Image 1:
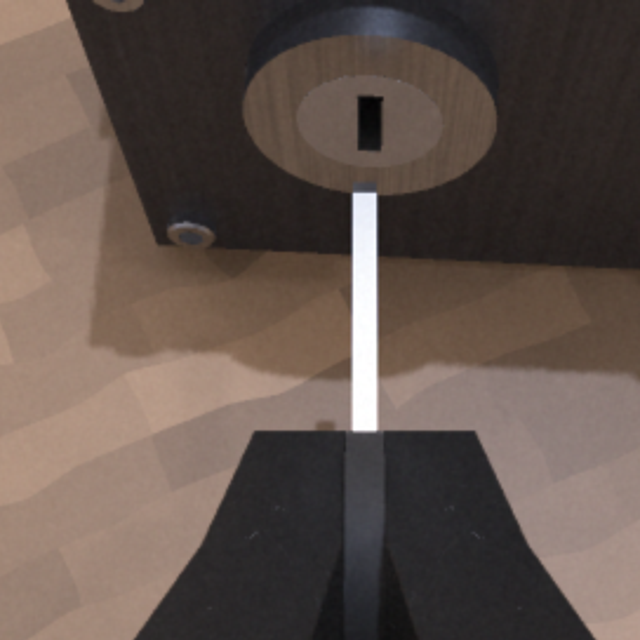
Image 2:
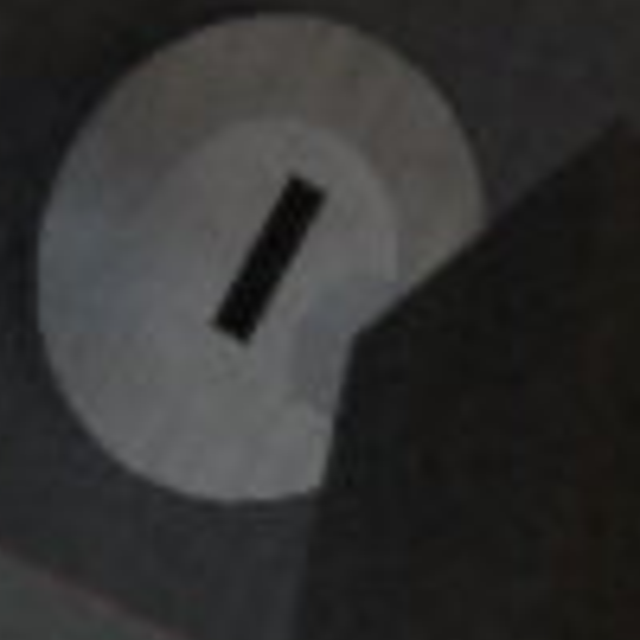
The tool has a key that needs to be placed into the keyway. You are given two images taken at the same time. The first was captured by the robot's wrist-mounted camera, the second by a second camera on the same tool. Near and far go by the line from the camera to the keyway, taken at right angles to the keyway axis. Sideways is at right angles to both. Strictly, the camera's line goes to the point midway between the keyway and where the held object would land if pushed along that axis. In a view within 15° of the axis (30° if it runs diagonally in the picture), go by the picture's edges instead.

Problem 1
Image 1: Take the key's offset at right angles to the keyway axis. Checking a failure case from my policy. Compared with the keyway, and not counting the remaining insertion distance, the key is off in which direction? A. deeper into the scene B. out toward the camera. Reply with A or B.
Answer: B
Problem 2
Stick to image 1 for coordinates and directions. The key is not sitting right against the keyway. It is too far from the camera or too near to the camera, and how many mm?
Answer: Too near to the camera, by 2 mm.
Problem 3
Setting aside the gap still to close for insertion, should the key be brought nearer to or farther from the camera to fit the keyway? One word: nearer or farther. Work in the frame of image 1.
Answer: farther
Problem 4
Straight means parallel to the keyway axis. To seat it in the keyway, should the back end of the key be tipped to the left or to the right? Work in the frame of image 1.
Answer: left
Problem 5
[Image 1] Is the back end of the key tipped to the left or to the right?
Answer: right
